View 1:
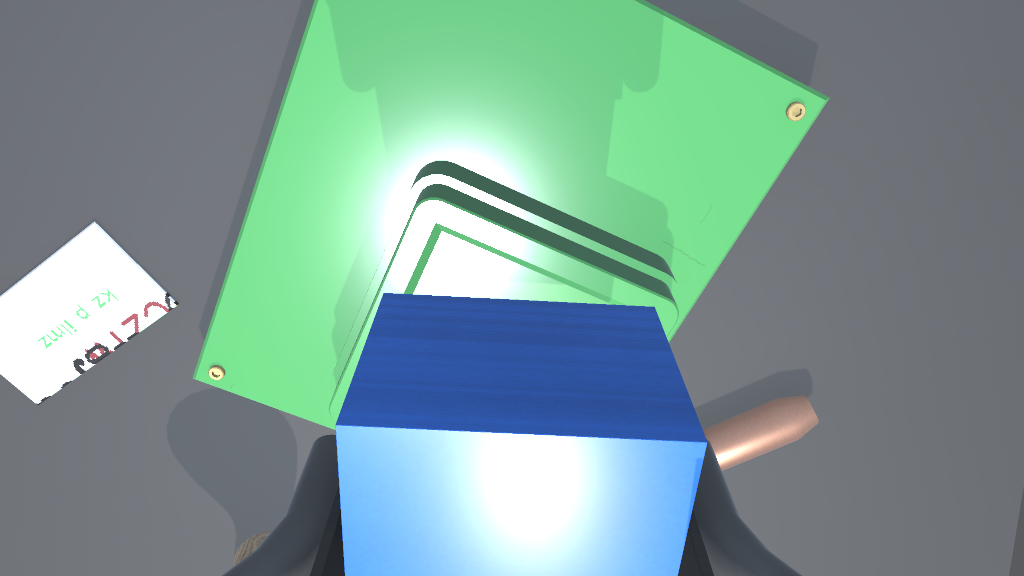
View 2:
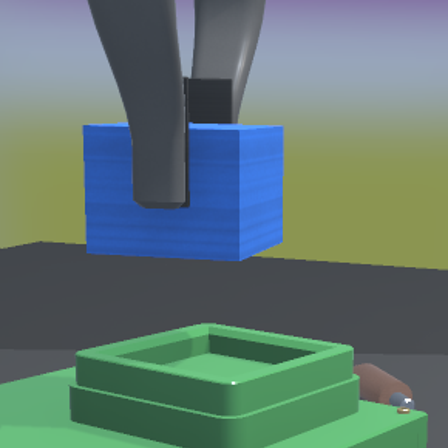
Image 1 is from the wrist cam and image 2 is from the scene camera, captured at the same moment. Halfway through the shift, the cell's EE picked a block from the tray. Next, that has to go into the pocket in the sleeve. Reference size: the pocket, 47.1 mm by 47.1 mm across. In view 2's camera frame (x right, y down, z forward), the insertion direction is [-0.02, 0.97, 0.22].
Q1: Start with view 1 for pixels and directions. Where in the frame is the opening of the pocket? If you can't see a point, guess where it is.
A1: (497, 365)
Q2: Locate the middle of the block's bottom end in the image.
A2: (511, 411)
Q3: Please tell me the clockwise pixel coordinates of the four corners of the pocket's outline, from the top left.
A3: (440, 234), (642, 321), (545, 475), (361, 407)
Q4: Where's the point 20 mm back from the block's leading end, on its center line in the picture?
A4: (511, 488)
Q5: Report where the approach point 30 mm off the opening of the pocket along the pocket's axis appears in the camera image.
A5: (494, 453)
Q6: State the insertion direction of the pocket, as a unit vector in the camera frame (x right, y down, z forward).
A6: [0.00, -0.44, 0.90]
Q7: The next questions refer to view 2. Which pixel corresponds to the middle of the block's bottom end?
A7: (189, 247)
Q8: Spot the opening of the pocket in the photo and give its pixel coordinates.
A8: (217, 349)
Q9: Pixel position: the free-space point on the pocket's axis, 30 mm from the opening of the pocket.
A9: (217, 249)
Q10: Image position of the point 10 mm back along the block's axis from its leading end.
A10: (189, 213)
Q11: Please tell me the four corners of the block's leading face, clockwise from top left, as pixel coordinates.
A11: (86, 253), (146, 235), (282, 242), (239, 261)
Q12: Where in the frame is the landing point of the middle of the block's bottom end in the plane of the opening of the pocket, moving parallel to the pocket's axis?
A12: (190, 345)
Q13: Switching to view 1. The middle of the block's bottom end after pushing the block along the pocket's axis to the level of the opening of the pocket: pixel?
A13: (511, 329)
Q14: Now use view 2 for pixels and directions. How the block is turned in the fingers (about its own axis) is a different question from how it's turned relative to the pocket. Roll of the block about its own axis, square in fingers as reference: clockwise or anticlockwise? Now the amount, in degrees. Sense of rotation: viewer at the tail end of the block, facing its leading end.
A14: 3.3° clockwise
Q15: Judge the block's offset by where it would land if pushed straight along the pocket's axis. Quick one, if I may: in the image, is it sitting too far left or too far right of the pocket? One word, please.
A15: left
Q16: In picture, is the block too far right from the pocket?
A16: No
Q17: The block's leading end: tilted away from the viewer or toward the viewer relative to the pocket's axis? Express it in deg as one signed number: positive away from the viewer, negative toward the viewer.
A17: 0.0
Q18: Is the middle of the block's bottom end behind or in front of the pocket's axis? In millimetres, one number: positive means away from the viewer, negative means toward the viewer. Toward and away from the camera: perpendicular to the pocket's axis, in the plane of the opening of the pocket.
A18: 5.5
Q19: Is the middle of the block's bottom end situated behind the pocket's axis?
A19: Yes
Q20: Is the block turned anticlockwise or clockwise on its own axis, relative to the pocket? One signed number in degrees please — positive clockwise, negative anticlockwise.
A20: -21.9
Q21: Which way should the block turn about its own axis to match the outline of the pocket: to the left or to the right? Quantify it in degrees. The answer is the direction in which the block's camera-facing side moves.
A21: 21.9° left
